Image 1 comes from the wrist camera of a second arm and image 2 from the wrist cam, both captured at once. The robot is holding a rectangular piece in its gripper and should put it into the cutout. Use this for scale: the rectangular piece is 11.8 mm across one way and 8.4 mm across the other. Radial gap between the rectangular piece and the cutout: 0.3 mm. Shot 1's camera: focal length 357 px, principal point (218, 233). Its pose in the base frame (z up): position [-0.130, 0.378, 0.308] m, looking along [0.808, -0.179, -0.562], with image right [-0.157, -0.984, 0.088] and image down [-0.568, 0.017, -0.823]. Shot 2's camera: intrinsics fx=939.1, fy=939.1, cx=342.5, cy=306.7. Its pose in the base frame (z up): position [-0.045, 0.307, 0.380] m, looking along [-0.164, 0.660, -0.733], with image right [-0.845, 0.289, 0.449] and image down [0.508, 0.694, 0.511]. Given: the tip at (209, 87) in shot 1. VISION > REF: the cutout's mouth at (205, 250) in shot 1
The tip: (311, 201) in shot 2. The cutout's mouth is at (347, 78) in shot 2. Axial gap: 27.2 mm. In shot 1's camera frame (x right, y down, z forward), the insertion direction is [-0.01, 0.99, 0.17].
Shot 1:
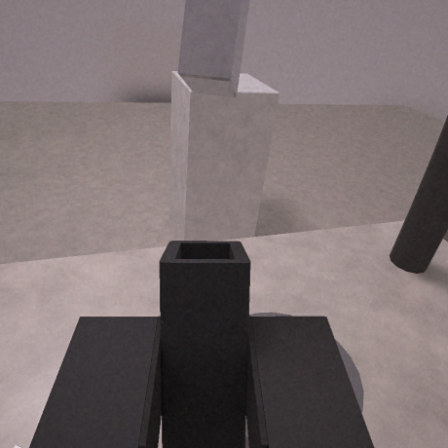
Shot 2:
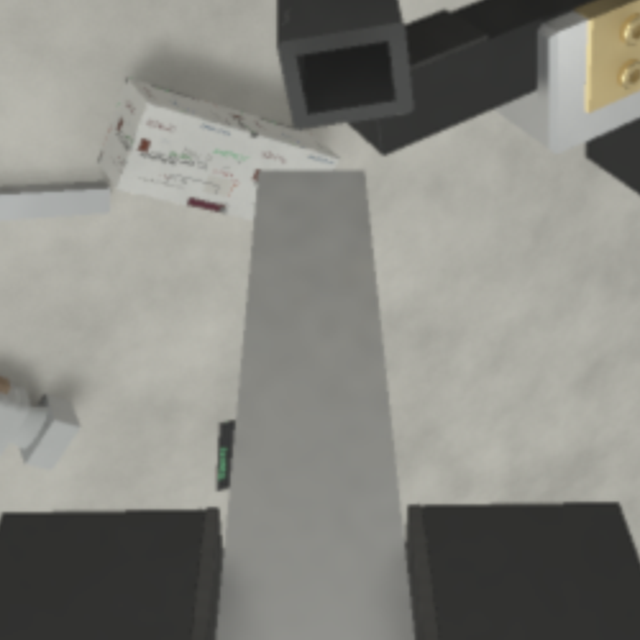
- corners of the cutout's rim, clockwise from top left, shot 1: (180, 242), (229, 243), (235, 259), (175, 259)
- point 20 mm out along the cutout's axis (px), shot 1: (206, 127)
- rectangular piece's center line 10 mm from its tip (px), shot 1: (217, 25)
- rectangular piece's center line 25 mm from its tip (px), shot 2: (313, 336)
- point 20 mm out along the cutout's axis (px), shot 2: (356, 162)
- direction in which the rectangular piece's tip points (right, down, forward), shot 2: [-0.03, -0.59, 0.81]
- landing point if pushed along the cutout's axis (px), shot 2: (306, 81)
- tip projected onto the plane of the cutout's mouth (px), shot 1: (208, 243)
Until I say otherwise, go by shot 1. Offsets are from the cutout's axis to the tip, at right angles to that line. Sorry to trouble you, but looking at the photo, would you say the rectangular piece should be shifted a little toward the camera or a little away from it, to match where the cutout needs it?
toward
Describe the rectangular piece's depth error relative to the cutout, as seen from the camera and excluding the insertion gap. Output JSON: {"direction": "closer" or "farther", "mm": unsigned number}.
{"direction": "farther", "mm": 5}
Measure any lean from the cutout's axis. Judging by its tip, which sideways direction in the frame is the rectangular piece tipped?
Left
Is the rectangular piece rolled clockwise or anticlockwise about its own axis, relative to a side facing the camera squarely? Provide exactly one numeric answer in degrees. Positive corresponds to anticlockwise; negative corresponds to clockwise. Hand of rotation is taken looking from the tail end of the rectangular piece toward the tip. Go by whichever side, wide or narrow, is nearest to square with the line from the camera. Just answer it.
-10
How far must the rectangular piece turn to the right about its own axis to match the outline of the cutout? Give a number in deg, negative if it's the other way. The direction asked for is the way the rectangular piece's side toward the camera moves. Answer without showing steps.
9
